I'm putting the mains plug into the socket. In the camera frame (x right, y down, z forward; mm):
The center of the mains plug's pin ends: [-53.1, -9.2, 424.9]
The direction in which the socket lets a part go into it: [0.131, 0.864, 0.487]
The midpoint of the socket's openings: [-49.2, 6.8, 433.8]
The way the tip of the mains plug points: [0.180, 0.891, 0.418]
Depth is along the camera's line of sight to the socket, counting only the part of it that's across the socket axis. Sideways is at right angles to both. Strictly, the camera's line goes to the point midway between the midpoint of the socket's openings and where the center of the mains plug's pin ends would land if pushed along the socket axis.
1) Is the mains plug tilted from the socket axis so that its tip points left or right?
right
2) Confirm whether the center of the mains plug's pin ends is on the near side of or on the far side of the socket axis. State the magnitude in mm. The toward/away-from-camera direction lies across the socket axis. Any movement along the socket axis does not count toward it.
far side, 0.4 mm
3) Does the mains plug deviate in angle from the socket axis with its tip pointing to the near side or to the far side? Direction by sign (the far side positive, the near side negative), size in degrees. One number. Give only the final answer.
-5
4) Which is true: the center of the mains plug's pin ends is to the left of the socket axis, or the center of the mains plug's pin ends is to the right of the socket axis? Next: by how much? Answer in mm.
left, 1.4 mm
